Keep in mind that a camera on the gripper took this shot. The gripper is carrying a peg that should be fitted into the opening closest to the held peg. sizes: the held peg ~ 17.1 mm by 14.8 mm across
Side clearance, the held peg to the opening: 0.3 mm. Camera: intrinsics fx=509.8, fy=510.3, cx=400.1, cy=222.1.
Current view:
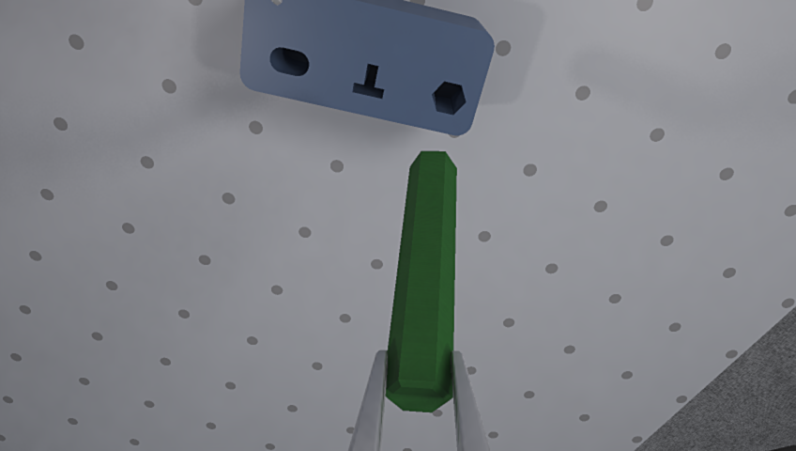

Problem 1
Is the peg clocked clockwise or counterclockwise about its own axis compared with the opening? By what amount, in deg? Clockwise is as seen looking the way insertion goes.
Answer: 13° counterclockwise
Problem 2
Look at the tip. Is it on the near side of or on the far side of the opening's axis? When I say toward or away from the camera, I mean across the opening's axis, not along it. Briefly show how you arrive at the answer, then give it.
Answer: Tip at (433, 165), opening at (448, 98)
Gap along the axis ≈ 80.5 mm
Pushed straight in, it lands at (429, 105)
Its miss has a component of 3.7 px to the far side
Scale that way ≈ 1.98 px/mm
Offset = 3.7 / 1.98 = 1.9 mm
Answer: far side
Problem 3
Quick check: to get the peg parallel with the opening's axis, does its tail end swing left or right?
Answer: right
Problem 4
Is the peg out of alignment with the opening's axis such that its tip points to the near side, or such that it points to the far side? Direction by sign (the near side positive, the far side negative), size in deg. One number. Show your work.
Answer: Tip at (433, 165)
50 mm back along its center line: (425, 272)
If it were straight, that would be at (437, 233)
The difference has a component of 41.2 px to the far side
At about 2.99 px/mm, that's 41.2 / 2.99 = 13.8 mm
Its tail end leans asin(13.8 / 50) = 16° that way, so its tip points to the near side
Answer: 16
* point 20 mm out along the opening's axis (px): (451, 109)
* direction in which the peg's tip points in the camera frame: [0.09, -0.71, 0.70]
